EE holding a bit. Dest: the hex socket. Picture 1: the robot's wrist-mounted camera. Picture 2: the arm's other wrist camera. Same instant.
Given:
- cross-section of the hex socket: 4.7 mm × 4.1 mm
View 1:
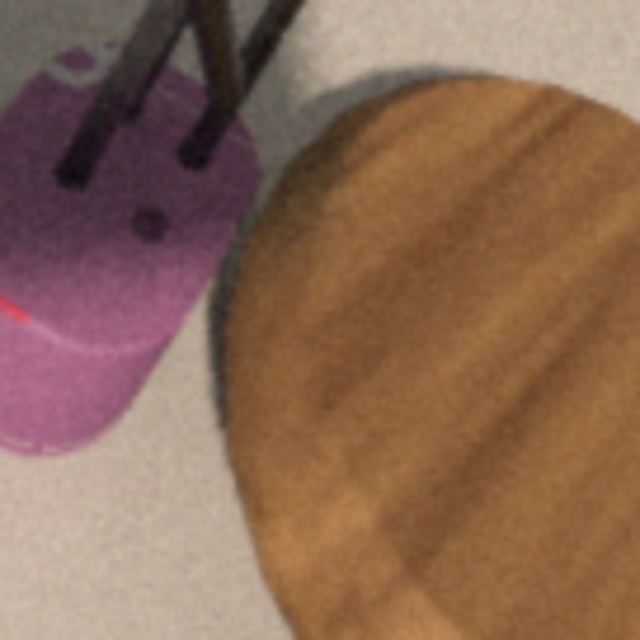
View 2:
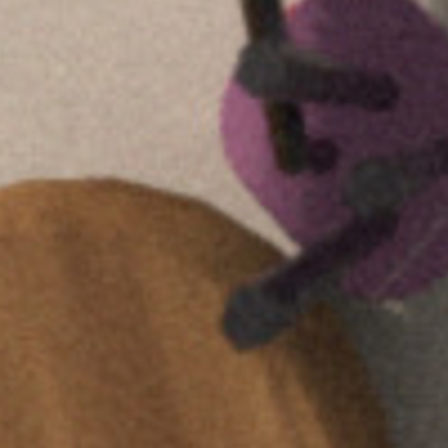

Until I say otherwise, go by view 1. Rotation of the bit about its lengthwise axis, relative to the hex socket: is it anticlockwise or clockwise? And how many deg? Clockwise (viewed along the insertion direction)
Can't tell exactly from this view: somewhere between 9° anticlockwise and 41° anticlockwise. A closer look or another angle would help.
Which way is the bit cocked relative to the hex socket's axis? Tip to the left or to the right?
Right
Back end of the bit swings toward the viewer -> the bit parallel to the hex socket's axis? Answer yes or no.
No
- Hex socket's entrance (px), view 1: (149, 223)
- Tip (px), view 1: (227, 95)
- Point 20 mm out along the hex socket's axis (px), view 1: (225, 96)
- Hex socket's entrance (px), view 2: (321, 156)
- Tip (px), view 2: (293, 161)
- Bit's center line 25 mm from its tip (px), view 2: (265, 19)
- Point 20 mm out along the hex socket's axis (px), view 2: (294, 160)
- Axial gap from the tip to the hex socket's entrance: 20.2 mm
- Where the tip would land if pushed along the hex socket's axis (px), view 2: (321, 156)
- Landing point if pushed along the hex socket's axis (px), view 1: (150, 223)
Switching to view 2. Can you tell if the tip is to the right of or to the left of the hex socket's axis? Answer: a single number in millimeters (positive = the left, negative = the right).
0.0
